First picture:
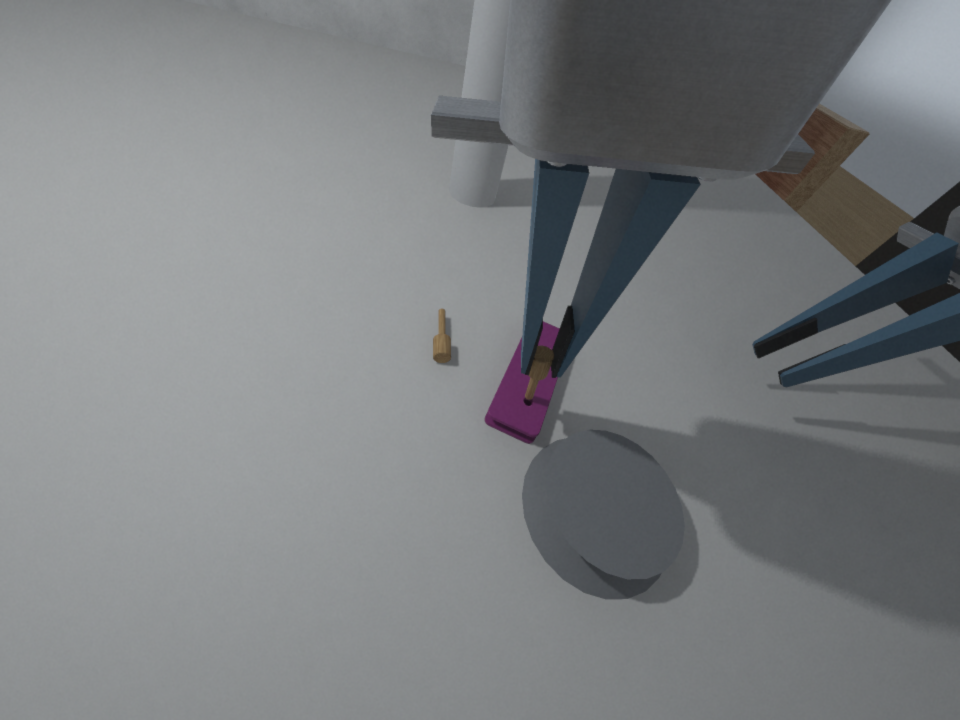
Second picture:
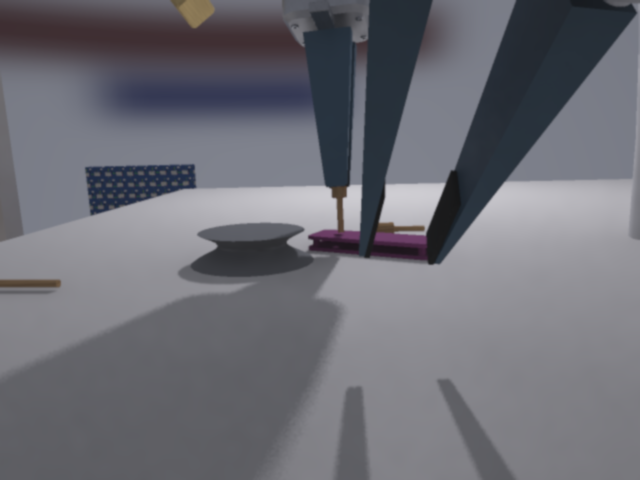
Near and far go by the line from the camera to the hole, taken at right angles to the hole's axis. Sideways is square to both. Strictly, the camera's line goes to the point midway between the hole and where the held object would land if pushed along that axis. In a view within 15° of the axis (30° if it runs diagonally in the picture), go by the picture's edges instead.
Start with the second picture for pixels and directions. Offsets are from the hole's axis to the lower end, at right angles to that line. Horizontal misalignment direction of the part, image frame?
right
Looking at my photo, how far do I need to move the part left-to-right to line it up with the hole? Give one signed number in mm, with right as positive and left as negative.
-3 mm
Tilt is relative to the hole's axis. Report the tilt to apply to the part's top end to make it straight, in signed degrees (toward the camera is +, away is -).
+8.3°
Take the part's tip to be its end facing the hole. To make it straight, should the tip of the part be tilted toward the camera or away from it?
The tip should be tilted 8.3° away from the camera.
